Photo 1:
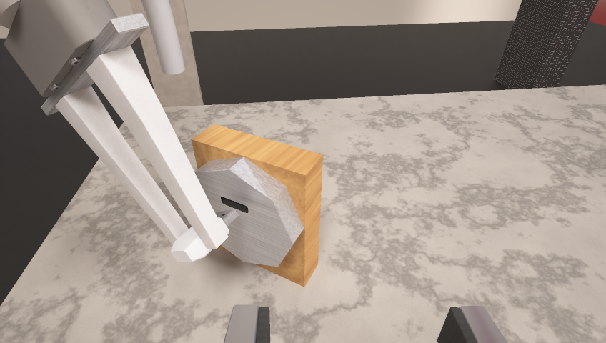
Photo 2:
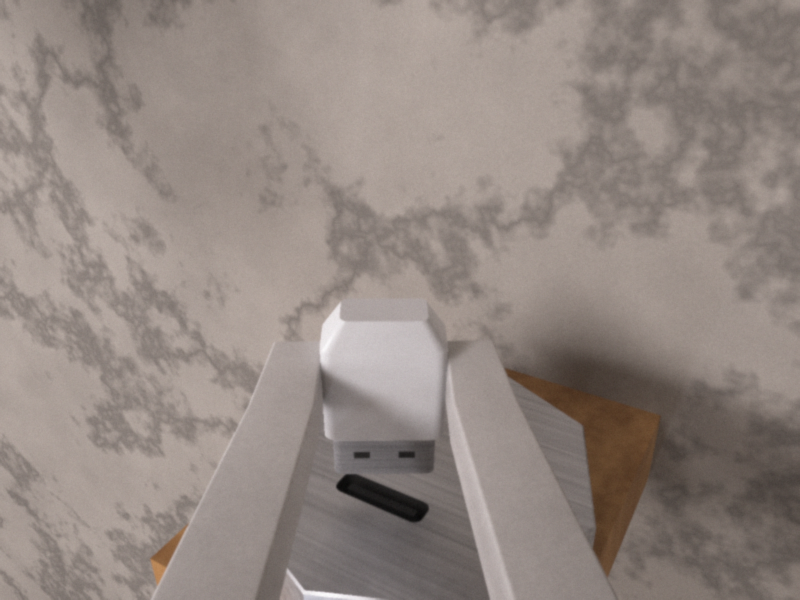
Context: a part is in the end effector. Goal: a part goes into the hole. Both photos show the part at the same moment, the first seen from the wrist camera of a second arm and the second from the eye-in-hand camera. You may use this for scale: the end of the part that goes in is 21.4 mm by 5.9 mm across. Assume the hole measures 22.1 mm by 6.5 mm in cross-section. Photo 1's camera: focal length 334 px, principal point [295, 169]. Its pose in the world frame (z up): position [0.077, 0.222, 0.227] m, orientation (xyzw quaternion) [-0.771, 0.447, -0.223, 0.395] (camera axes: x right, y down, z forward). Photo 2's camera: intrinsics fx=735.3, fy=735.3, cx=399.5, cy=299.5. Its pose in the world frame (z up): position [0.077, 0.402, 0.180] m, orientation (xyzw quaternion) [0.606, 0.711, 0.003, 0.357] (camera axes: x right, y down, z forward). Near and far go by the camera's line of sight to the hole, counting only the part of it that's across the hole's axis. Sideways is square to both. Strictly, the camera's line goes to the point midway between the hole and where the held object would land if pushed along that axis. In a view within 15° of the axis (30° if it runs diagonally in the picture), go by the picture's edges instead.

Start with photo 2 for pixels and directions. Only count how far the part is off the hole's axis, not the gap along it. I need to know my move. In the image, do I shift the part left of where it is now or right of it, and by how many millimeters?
Left of it, 1 mm

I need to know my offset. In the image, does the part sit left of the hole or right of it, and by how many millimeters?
Right of it, 1 mm

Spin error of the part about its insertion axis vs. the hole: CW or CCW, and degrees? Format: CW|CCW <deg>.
CCW 31.4

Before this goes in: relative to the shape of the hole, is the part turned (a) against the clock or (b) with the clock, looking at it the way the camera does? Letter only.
a

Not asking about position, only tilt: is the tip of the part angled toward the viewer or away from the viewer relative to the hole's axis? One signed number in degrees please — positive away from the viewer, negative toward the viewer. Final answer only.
1.5

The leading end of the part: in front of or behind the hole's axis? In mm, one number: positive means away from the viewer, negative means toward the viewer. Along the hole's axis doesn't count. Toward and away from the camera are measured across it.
1

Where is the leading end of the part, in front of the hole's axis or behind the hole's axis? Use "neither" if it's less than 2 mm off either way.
neither
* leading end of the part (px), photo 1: [227, 214]
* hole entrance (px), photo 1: [234, 204]
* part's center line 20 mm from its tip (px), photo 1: [205, 233]
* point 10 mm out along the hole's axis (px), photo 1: [224, 214]
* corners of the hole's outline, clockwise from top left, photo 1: [220, 195], [247, 206], [248, 213], [221, 203]
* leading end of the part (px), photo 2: [384, 464]
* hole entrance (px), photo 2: [381, 496]
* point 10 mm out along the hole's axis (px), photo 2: [380, 462]
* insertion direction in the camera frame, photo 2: [0.01, 0.87, 0.50]
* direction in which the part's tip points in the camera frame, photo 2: [-0.01, 0.85, 0.52]
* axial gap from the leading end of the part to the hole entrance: 8 mm
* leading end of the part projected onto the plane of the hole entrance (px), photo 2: [385, 492]
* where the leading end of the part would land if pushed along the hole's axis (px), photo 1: [234, 206]

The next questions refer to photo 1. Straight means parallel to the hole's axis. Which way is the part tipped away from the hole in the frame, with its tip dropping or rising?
dropping

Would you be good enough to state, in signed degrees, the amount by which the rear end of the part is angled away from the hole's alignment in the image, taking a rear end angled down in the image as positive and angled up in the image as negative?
-1.8°
